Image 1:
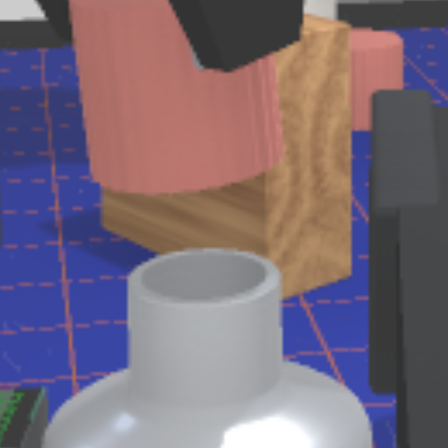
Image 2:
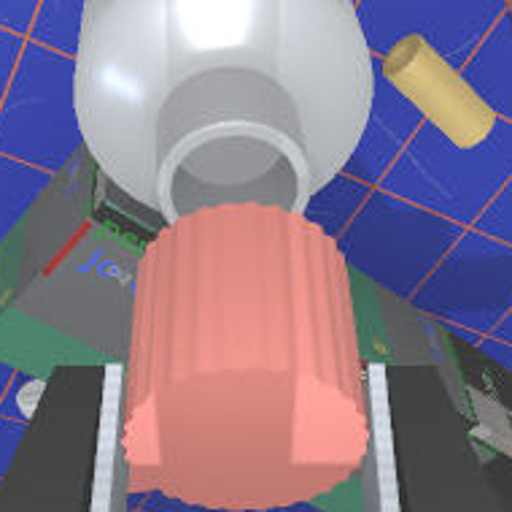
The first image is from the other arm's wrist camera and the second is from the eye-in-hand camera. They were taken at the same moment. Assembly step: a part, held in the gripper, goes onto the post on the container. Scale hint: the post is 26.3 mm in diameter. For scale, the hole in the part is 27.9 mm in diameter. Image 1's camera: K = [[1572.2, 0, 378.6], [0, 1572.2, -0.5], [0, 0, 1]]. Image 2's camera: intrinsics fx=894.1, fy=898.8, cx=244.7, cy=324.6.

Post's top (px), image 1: x=204, y=275
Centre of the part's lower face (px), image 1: x=188, y=161
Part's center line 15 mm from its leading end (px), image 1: x=178, y=75
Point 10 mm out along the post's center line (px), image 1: x=202, y=219
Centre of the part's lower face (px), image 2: x=242, y=284
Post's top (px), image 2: x=234, y=191
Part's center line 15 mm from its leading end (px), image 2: x=243, y=358
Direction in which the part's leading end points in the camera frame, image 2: [-0.02, -0.74, 0.68]
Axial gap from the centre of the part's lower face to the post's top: 20.7 mm
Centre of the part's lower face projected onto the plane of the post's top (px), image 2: x=233, y=203
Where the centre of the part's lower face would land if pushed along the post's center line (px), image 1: x=191, y=278
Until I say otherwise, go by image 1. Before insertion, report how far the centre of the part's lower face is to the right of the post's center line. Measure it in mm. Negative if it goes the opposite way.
-2.1
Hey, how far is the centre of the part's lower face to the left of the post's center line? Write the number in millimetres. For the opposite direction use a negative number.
2.1
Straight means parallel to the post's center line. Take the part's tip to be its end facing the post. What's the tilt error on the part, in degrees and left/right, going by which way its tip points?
5° right
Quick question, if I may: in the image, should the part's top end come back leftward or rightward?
It should come back 5° rightward.
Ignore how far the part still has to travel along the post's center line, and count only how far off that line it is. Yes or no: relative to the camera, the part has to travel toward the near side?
No
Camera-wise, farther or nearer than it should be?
Nearer
